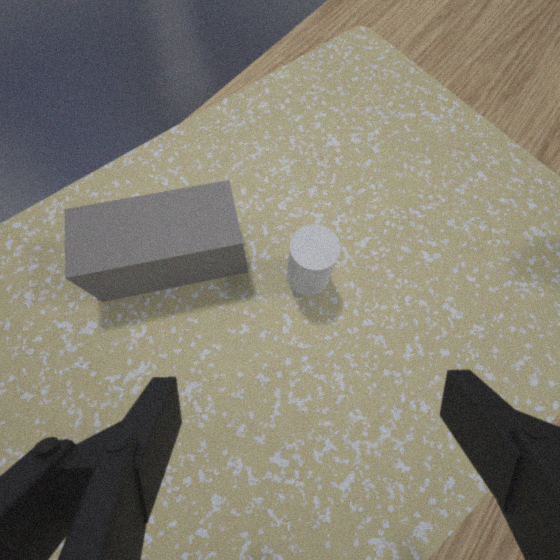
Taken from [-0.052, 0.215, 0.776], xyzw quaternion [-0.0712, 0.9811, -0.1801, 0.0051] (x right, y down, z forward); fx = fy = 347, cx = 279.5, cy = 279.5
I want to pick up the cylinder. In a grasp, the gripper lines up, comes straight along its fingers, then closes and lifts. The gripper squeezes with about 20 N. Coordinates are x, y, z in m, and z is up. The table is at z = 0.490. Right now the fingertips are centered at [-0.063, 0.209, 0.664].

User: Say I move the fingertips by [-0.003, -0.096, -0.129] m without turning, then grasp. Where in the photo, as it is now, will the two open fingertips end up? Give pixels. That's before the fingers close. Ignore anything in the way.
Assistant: [258, 271] and [365, 269]

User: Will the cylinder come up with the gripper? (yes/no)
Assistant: yes

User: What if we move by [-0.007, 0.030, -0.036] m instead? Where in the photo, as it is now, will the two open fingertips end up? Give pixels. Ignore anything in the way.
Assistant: [203, 492] and [420, 485]

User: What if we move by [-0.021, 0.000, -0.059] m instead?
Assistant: [257, 411] and [431, 406]
